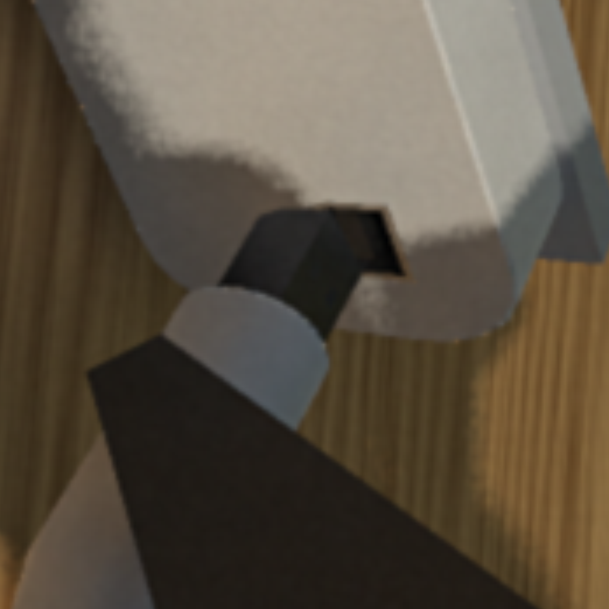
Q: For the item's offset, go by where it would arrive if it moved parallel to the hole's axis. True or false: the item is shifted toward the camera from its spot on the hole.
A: True
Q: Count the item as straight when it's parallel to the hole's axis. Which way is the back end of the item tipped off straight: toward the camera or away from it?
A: The back end is tipped away from the camera.
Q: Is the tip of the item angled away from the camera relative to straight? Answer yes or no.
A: no
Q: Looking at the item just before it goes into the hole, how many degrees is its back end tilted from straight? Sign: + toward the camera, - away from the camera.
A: -4°
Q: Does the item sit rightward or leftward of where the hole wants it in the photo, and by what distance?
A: Leftward, 3.2 mm
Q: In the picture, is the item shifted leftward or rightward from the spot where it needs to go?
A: It's shifted leftward.
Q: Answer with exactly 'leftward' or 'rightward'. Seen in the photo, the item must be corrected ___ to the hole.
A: rightward
